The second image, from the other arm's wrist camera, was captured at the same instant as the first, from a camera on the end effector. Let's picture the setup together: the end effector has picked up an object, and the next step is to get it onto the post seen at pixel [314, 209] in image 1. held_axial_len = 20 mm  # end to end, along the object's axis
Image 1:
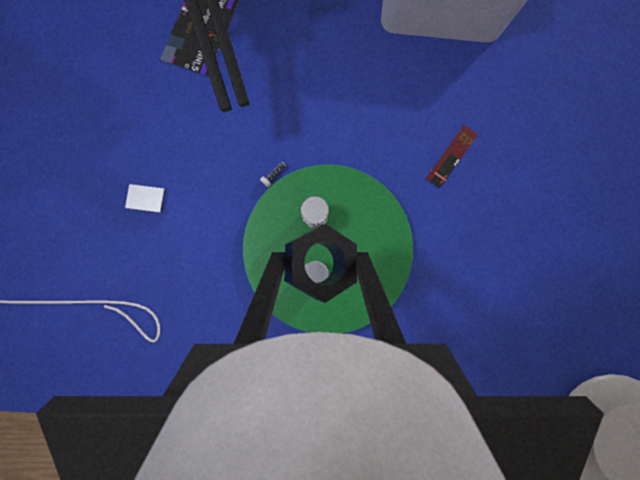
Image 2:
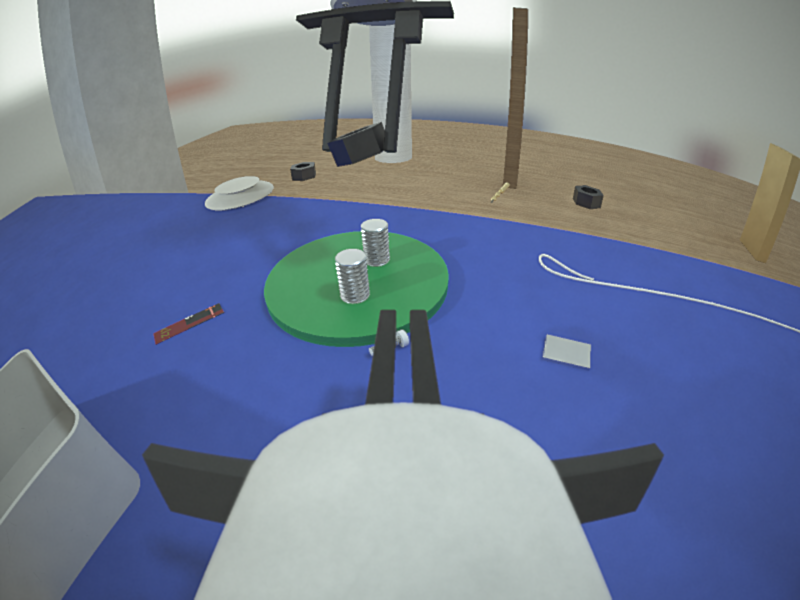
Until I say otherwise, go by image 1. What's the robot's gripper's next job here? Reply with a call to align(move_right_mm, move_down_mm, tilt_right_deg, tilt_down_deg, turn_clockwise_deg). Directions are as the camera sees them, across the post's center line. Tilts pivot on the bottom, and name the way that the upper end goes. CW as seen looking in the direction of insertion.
align(-1.3, -44.9, -18, 0, 0)
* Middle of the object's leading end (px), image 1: [314, 263]
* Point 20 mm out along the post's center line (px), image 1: [314, 205]
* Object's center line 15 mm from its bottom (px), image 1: [322, 263]
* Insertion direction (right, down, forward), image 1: [0.00, 0.08, 1.00]
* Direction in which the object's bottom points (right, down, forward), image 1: [-0.32, 0.07, 0.95]
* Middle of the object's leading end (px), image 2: [363, 156]
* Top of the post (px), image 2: [350, 256]
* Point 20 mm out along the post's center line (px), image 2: [347, 232]
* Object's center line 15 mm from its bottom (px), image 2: [356, 138]
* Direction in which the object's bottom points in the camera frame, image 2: [0.33, 0.80, 0.50]
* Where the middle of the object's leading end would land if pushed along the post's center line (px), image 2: [369, 229]
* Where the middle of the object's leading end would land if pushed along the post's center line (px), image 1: [316, 263]

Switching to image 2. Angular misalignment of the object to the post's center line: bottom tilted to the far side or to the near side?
Near side

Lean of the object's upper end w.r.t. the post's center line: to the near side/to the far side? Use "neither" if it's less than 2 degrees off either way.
Far side

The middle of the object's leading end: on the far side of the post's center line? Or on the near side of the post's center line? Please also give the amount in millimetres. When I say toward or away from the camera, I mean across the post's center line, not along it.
Far side, 41.7 mm

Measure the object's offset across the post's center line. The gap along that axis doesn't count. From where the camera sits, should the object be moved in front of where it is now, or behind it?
in front
